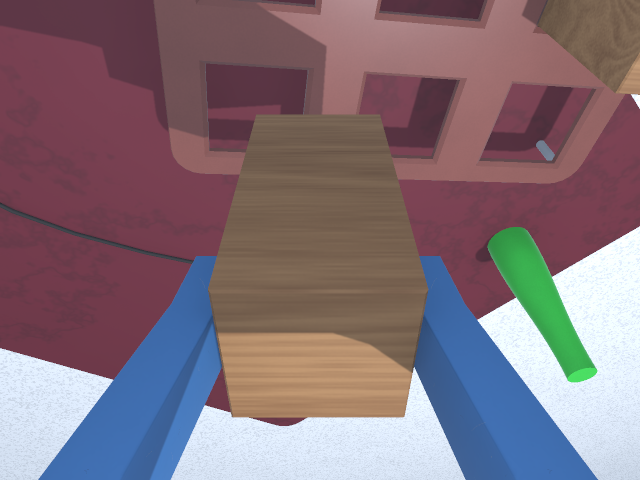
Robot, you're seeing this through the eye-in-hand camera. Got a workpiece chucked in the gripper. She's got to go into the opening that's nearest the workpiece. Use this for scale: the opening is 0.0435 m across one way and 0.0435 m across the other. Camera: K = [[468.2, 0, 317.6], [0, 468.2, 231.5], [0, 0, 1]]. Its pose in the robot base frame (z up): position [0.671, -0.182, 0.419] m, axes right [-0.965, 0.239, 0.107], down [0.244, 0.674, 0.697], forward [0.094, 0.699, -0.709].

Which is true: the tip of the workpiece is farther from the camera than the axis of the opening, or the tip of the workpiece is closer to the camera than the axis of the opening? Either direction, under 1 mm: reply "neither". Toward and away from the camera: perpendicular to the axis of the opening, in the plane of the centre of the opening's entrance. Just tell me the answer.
Closer

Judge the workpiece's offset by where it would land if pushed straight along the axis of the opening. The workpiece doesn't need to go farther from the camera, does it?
Yes, it does.

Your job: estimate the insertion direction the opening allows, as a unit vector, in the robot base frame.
[0.00, 0.00, -1.00]

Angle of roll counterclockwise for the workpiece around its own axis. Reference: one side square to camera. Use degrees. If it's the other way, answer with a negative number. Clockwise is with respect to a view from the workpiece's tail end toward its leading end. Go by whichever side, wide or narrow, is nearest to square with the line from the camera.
0

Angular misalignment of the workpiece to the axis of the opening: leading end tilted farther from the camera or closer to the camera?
Farther

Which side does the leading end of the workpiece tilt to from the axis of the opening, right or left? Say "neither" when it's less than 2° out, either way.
Right

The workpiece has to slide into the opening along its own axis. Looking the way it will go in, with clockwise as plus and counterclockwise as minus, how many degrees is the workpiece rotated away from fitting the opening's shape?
-6°

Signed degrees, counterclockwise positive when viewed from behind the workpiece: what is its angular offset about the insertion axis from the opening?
+6

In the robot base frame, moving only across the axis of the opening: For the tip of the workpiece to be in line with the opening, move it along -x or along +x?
+x

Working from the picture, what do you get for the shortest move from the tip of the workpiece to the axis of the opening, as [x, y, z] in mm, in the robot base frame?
[23.2, -1.1, 0.0]
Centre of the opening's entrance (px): (256, 115)
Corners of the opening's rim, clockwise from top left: (204, 65), (309, 72), (299, 156), (208, 153)
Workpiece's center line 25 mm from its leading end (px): (318, 204)
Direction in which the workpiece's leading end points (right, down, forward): [0.00, -0.59, 0.81]
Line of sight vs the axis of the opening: 30°
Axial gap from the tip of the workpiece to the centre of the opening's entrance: 48.8 mm
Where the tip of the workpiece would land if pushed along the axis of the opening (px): (306, 103)
